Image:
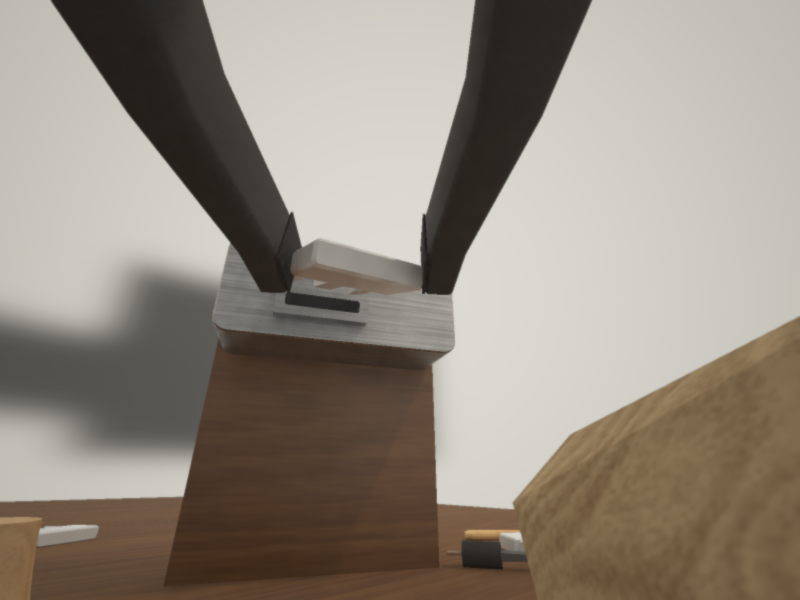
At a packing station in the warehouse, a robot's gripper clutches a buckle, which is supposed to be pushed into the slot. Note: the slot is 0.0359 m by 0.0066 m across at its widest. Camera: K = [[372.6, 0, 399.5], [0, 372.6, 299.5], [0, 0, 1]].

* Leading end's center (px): (322, 281)
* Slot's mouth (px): (323, 302)
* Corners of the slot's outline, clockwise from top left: (286, 291), (360, 301), (359, 313), (284, 304)
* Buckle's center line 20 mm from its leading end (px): (342, 275)
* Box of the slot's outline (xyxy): [284, 291, 360, 313]
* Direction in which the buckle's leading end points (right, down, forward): [-0.54, 0.07, 0.84]
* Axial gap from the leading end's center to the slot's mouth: 31.7 mm
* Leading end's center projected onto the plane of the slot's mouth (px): (313, 311)
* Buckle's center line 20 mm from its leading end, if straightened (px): (328, 256)
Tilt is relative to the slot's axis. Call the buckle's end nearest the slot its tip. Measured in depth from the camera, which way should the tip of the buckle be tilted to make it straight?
Toward the camera
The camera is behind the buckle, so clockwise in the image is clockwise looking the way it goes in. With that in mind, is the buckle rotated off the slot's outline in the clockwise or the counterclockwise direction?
It's rotated off in the counterclockwise direction.
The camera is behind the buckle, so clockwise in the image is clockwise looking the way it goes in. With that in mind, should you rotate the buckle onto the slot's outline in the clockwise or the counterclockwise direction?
Rotate it in the clockwise direction.
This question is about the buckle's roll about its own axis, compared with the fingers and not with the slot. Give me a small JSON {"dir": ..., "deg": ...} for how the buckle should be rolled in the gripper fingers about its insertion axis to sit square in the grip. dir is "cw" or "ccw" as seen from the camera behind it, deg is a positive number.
{"dir": "ccw", "deg": 7}
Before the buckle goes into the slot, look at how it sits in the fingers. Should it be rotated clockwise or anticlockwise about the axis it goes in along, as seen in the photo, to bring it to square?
It should be rotated anticlockwise.
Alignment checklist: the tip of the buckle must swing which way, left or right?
right
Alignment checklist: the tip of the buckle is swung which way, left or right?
left
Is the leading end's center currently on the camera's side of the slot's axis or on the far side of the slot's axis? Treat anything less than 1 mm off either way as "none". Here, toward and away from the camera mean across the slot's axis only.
Camera's side
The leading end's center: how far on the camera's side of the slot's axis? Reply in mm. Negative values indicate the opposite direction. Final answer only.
5.7
